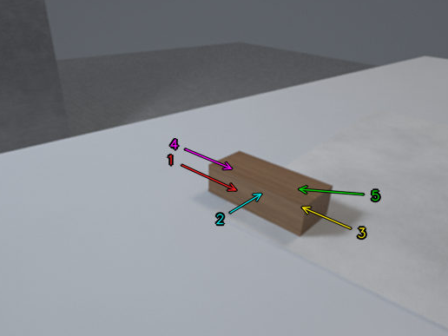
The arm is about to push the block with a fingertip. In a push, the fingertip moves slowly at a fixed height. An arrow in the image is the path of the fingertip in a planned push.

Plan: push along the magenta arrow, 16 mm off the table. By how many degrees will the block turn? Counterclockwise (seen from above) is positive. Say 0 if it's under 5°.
0
